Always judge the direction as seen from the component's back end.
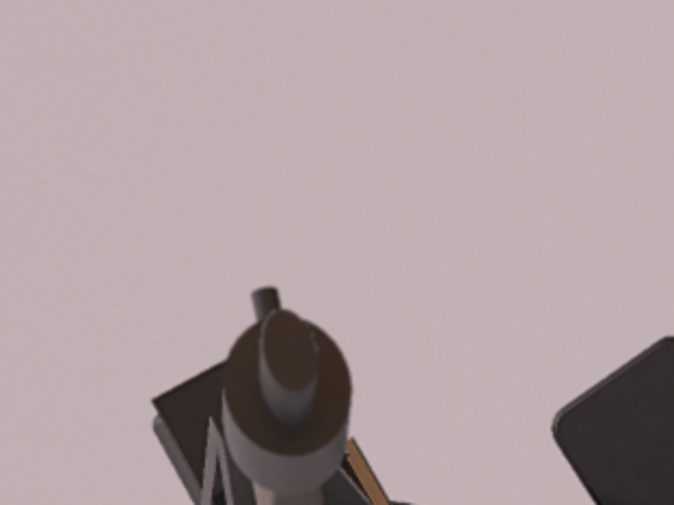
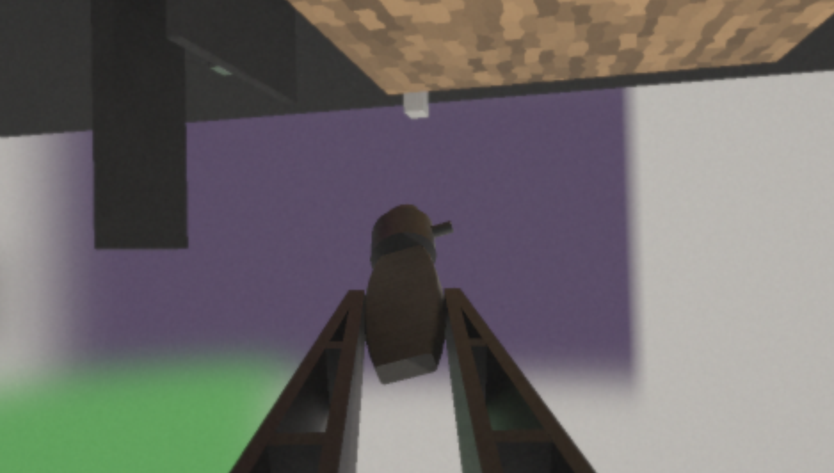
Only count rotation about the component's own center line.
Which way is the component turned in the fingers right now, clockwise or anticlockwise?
Anticlockwise
